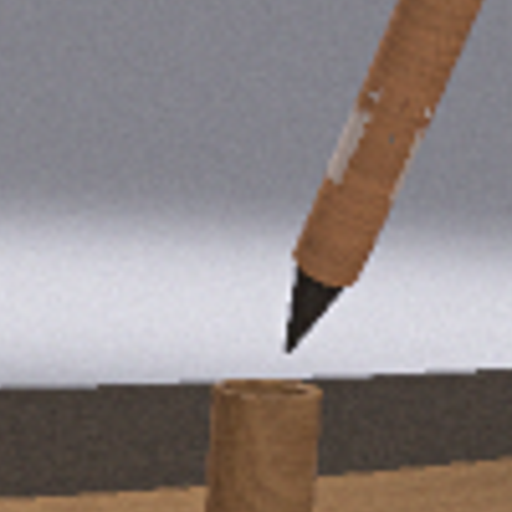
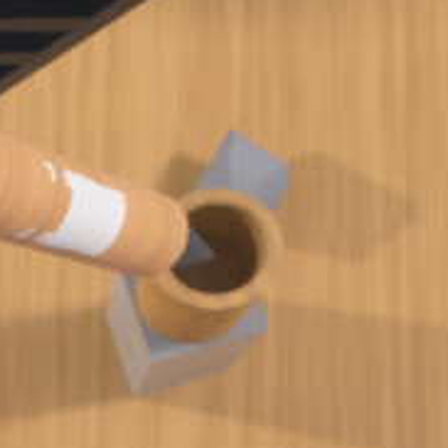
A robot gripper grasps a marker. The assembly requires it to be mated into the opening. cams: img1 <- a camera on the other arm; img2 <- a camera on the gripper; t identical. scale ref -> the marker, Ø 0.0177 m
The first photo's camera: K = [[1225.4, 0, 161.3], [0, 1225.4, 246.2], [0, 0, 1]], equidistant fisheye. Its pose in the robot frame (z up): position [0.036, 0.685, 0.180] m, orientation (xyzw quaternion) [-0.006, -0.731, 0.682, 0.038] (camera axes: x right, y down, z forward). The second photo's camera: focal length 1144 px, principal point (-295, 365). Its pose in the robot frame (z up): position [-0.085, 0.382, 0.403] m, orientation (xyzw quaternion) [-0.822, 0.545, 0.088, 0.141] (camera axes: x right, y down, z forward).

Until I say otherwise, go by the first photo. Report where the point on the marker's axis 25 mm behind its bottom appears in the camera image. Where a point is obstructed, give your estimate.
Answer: (321, 274)
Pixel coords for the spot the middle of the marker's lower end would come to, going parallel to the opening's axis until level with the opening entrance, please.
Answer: (284, 389)
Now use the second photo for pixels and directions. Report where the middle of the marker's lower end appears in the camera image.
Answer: (209, 255)
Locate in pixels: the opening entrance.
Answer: (215, 248)
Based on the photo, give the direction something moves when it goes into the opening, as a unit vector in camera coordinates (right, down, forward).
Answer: [0.30, 0.14, 0.94]
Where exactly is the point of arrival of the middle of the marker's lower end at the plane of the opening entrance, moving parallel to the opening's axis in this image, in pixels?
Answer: (204, 265)
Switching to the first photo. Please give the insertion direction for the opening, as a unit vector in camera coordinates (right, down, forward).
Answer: [-0.05, 1.00, 0.07]
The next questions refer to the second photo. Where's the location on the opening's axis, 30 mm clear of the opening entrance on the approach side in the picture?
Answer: (233, 214)
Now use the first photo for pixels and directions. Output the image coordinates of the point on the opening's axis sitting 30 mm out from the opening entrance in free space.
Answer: (273, 272)
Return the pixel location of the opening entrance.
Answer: (267, 388)
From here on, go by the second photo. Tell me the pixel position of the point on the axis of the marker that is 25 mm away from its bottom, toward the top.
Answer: (153, 237)
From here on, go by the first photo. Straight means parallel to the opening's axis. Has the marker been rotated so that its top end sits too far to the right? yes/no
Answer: yes
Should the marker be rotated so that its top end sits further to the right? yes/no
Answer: no
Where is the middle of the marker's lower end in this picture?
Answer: (287, 351)
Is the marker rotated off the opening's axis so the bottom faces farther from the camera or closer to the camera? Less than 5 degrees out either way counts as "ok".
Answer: farther
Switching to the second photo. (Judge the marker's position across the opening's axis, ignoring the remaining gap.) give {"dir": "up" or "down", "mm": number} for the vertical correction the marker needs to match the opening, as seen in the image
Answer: {"dir": "up", "mm": 3.9}
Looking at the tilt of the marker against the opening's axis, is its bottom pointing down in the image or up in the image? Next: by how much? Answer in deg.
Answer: 0 degrees
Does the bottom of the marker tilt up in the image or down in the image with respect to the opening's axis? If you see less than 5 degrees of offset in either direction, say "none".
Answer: none
